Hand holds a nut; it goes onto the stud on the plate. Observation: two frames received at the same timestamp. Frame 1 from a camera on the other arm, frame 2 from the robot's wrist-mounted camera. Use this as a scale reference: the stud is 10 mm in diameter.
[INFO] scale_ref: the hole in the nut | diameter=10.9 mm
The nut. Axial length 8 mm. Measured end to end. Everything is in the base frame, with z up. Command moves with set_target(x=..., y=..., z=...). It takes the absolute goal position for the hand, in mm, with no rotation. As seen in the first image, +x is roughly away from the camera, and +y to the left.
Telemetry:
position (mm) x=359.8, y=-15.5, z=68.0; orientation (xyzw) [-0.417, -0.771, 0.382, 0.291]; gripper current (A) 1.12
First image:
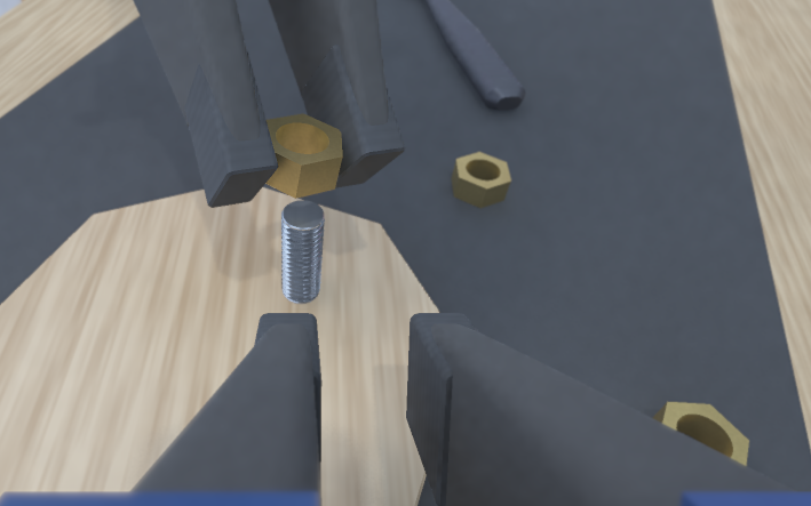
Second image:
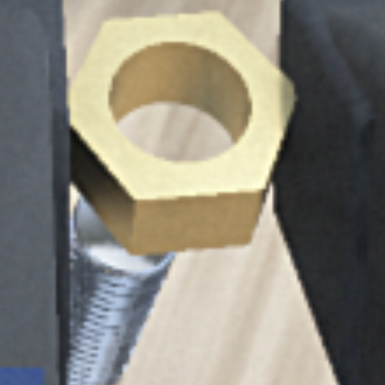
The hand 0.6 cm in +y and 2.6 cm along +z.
set_target(x=359.8, y=-9.5, z=94.0)
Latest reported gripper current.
1.12 A
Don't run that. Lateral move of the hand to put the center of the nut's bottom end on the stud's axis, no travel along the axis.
set_target(x=359.8, y=-17.1, z=68.0)
